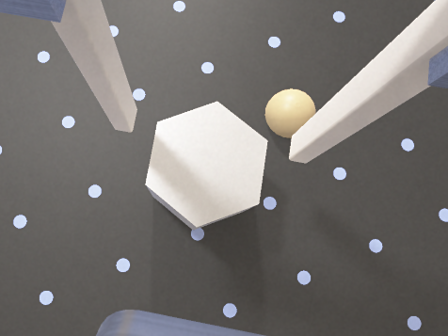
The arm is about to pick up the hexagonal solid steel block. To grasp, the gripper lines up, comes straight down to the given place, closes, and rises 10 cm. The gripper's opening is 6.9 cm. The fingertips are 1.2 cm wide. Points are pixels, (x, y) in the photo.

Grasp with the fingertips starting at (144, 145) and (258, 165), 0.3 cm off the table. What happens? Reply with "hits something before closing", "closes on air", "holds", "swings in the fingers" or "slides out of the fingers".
holds
